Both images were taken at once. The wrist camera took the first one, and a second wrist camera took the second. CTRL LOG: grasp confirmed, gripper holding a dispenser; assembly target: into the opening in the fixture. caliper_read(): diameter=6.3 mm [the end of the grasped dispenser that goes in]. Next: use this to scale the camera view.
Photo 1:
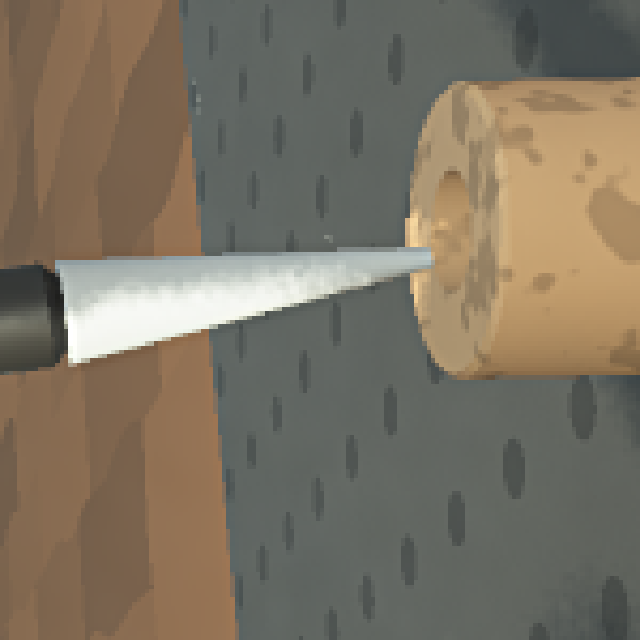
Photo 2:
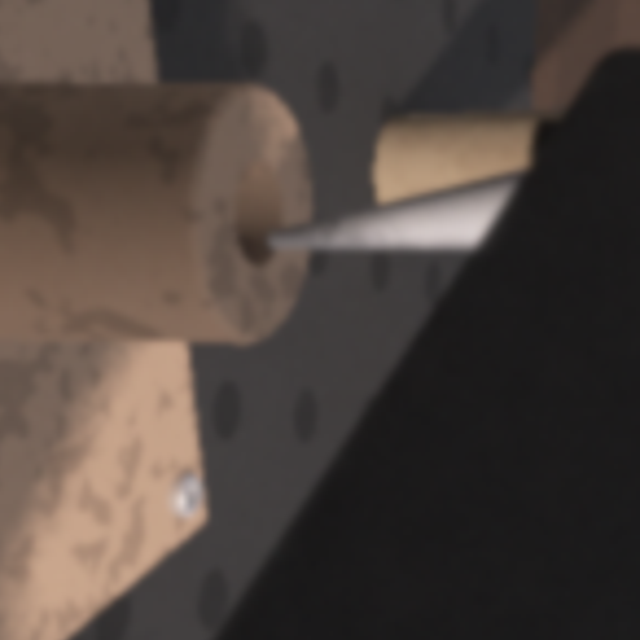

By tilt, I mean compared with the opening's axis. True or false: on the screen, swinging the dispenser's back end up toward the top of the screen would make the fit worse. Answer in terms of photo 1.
False
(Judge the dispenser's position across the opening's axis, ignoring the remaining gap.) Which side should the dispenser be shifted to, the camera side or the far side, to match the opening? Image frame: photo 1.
The far side, 3.0 mm.
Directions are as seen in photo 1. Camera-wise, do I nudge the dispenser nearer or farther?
farther
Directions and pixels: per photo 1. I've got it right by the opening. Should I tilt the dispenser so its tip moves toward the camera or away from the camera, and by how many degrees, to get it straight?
Tip away from the camera, 4.2°
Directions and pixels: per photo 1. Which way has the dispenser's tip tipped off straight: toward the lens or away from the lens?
Toward the lens, by 4.2°.
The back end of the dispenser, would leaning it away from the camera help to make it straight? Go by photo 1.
No
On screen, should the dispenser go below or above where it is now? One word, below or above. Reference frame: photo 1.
above
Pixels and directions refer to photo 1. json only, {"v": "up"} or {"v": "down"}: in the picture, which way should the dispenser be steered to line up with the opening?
{"v": "up"}
